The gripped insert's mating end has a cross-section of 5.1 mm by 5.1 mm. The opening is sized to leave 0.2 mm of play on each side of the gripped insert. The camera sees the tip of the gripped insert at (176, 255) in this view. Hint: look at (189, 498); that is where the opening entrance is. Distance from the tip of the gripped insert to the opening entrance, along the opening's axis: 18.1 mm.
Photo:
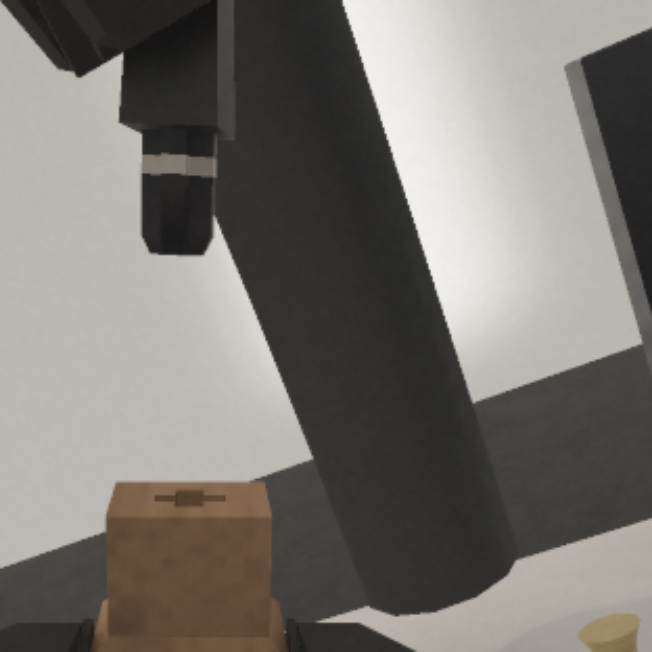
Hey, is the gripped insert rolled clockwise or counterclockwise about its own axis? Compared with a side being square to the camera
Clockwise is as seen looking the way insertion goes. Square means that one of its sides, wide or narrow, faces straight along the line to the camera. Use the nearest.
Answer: Clockwise
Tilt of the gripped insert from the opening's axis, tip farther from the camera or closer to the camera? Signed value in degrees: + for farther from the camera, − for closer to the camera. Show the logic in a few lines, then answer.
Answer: Tip at (176, 255)
10 mm back along its center line: (180, 105)
If it were straight, that would be at (176, 104)
The difference has a component of 0.3 px farther from the camera
At about 1.07 px/mm, that's 0.3 / 1.07 = 0.3 mm
Its tail end leans asin(0.3 / 10) = 2° that way, so its tip points closer to the camera
So: -2
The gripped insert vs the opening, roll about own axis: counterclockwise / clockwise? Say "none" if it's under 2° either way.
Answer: Clockwise
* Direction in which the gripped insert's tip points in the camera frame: [-0.04, 0.95, 0.30]
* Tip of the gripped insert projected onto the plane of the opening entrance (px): (178, 501)
